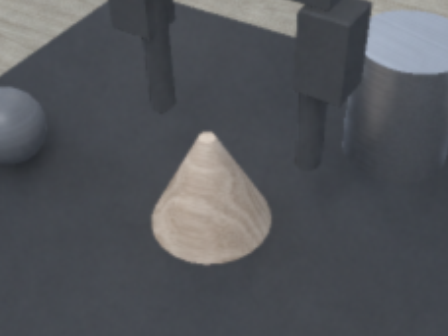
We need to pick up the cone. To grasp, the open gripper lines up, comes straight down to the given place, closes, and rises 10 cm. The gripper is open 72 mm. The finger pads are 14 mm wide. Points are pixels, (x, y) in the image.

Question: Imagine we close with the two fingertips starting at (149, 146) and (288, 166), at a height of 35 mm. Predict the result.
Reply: It slips out of the fingers as they lift.
